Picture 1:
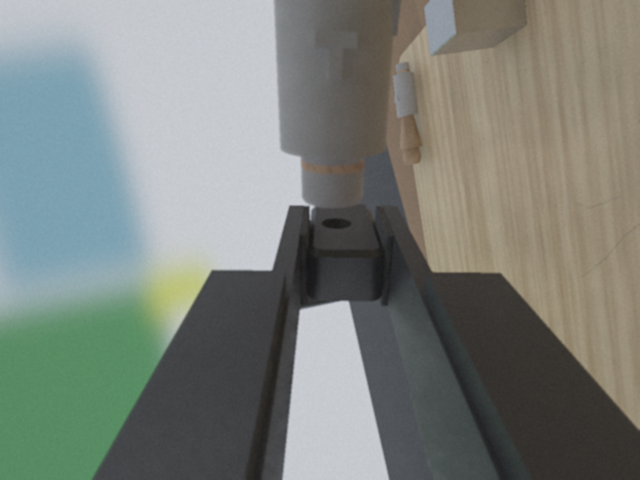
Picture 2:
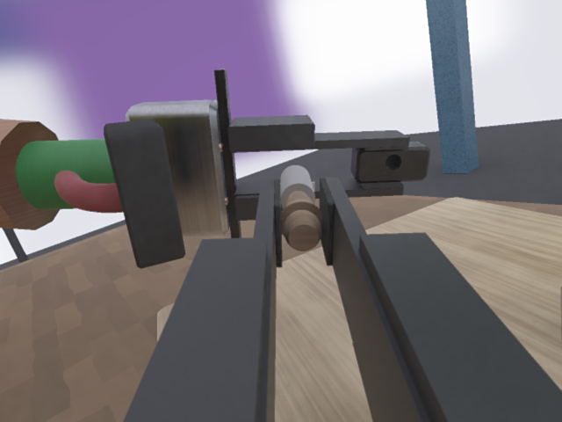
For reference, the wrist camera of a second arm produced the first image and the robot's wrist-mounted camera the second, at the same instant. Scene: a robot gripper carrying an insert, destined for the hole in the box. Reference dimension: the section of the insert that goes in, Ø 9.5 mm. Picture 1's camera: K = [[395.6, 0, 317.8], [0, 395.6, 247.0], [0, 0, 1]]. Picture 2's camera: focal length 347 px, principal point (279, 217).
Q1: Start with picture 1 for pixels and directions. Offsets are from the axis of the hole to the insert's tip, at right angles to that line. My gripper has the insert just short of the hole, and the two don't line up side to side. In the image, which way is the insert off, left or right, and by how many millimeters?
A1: Left, 1.1 mm
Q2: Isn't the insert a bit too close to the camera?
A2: Yes
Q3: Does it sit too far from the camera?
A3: No.
